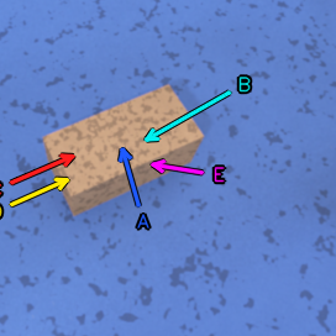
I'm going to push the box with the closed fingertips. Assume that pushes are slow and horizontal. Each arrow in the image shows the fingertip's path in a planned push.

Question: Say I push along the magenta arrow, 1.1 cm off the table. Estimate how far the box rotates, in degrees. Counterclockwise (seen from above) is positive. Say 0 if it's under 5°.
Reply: 14
